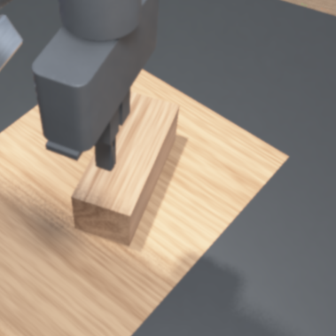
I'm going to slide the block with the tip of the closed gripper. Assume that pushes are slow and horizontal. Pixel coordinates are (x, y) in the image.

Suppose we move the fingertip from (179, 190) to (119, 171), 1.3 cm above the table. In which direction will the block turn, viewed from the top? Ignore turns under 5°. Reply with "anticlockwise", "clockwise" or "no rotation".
no rotation
